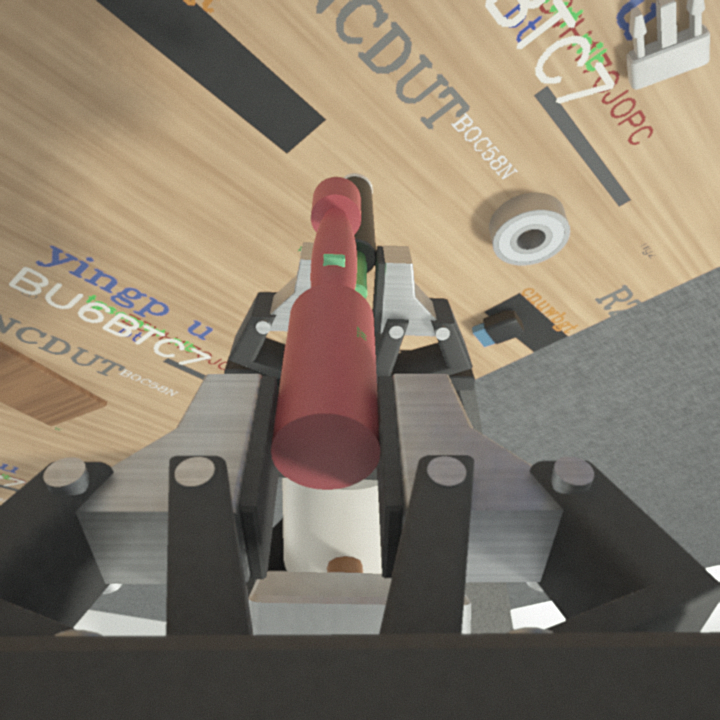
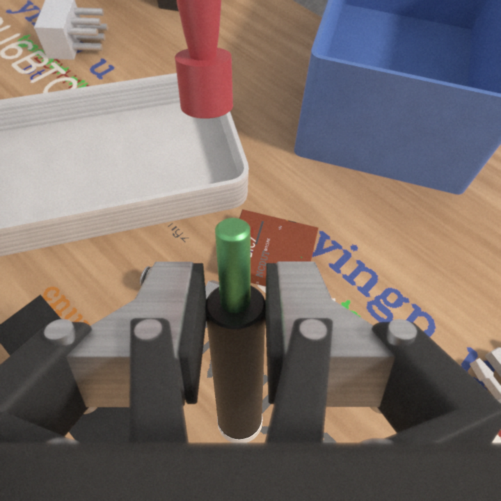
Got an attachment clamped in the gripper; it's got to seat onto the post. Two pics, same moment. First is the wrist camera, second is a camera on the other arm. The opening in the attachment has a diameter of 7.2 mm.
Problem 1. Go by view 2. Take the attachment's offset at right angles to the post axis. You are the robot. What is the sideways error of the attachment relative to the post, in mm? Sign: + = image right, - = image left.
-3.8 mm
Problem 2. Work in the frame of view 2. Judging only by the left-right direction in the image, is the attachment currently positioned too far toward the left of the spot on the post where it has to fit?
Yes
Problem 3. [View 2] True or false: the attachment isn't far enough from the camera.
False
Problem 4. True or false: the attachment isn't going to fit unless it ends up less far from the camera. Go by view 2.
True
